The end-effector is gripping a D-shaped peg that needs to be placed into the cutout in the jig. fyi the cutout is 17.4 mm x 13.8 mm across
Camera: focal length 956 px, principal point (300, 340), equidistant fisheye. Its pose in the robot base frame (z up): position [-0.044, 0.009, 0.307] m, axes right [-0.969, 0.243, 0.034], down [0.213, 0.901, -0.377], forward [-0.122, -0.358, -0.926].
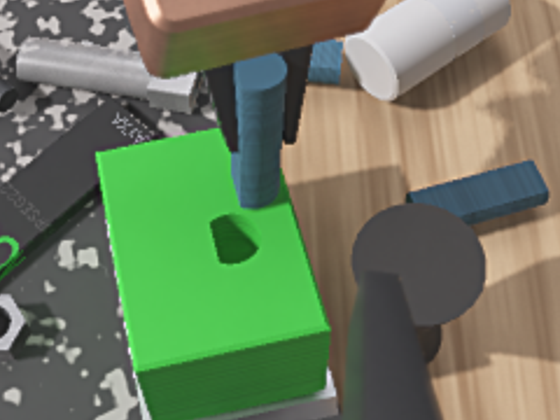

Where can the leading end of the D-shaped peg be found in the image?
(251, 187)
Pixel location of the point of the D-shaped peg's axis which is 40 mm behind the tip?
(253, 90)
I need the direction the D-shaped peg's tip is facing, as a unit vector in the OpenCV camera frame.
[-0.06, 0.52, 0.85]
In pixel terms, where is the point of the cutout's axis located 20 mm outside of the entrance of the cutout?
(227, 198)
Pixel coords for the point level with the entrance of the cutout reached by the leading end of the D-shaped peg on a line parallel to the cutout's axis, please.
(251, 189)
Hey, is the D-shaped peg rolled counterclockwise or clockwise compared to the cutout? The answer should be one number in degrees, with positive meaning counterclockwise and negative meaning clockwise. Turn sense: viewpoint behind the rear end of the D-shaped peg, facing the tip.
0.0
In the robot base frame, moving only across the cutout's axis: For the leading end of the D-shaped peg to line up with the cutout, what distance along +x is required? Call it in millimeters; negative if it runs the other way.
9.4
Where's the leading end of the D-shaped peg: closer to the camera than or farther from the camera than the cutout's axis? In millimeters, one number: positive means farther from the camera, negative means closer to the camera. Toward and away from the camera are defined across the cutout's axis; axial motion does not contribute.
17.1
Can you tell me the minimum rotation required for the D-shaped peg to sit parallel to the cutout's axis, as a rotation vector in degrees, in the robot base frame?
[-4, 4, 0]
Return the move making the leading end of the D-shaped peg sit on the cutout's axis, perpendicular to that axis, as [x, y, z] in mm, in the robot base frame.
[9.4, 15.8, 1.4]
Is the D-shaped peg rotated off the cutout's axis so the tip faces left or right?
Left
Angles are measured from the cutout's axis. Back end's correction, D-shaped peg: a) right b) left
b
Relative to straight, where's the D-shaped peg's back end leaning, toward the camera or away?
It's leaning away from the camera.
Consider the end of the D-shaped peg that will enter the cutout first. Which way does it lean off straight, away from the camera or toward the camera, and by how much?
Toward the camera, 4.1°
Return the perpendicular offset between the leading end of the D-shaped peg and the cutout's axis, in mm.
18.4 mm
